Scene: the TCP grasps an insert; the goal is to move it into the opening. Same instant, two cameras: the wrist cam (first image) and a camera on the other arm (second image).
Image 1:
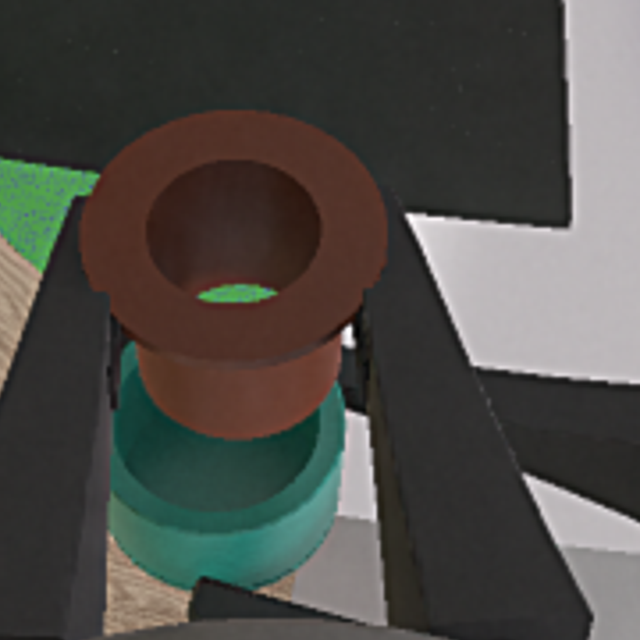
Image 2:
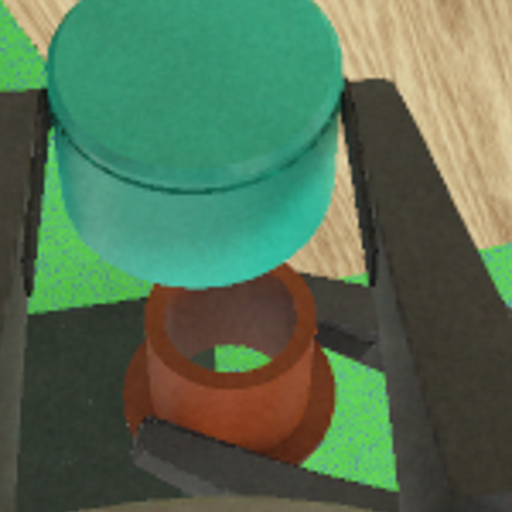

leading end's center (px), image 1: (239, 350)
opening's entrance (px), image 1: (216, 419)
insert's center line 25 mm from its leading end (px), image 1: (233, 237)
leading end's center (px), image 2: (230, 315)
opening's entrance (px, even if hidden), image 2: (197, 175)
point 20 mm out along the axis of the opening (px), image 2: (199, 256)
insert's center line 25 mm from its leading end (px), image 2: (229, 391)
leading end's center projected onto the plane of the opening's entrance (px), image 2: (230, 203)
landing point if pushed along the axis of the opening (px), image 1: (242, 452)
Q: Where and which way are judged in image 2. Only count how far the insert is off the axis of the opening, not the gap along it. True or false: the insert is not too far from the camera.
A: True
